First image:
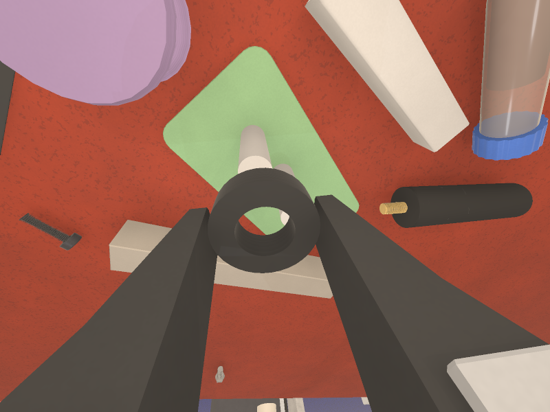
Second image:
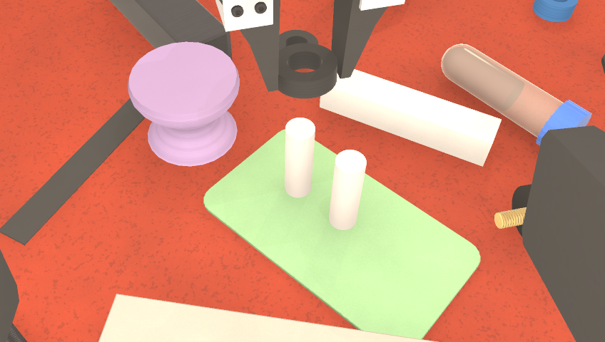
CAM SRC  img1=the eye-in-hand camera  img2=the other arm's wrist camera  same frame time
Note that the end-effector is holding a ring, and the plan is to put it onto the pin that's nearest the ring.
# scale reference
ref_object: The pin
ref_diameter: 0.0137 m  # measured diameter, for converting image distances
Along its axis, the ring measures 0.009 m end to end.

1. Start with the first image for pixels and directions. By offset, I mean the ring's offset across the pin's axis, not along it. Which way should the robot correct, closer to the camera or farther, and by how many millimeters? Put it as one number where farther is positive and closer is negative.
+1.3 mm
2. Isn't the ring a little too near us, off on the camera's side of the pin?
Yes
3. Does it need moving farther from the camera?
Yes.
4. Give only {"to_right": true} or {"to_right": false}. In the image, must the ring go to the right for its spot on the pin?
{"to_right": false}
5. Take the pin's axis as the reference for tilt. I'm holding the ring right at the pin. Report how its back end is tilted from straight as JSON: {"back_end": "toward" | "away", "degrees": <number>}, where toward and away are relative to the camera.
{"back_end": "toward", "degrees": 6}
